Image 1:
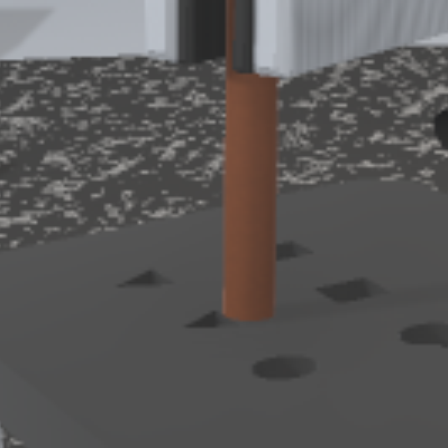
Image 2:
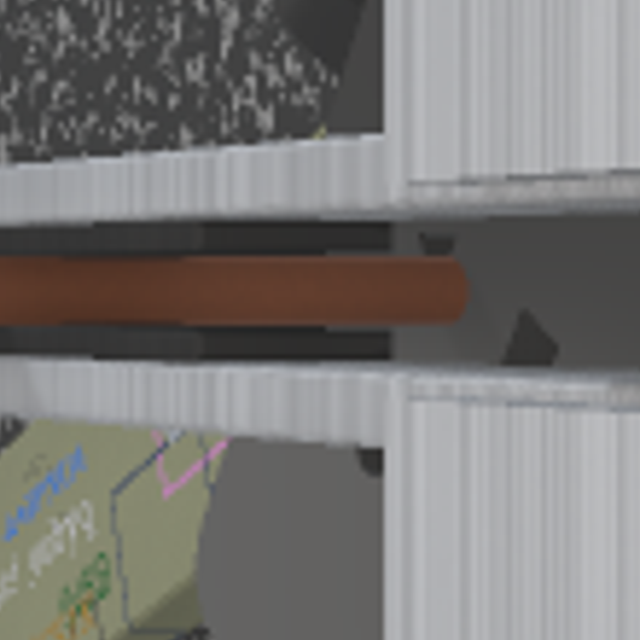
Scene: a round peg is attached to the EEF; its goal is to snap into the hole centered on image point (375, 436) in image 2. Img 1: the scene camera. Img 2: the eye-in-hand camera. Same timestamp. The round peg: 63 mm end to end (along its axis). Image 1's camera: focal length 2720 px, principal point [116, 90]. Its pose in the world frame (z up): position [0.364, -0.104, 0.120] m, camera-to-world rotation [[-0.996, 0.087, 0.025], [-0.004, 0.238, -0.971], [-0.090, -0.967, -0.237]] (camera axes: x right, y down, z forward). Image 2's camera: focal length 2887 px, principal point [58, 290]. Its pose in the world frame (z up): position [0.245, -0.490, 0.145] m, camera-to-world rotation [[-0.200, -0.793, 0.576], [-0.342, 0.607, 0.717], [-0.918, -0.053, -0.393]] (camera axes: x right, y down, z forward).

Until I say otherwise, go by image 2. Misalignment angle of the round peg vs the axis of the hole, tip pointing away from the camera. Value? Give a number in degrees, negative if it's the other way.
5
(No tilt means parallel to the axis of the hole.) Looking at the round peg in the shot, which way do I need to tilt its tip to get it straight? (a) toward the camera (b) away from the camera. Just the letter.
a
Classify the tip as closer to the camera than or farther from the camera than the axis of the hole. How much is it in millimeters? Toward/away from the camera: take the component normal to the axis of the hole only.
Closer, 10.3 mm
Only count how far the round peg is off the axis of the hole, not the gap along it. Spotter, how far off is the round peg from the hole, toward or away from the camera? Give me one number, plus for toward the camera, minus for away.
+10.3 mm
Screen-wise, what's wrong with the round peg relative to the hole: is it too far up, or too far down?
It's too far up on the screen.
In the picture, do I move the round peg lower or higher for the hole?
Move it lower in the picture.
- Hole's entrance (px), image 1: [284, 367]
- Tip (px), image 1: [249, 313]
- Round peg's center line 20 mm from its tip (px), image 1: [251, 109]
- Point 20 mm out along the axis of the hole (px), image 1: [267, 154]
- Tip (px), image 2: [447, 290]
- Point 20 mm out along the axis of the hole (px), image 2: [135, 427]
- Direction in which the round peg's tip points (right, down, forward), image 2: [0.88, 0.00, 0.47]
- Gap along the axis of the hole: 0.4 mm
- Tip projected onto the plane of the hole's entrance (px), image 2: [452, 291]
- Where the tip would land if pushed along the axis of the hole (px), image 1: [249, 317]
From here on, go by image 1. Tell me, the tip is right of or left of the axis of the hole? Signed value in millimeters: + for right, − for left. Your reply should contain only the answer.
-2.9
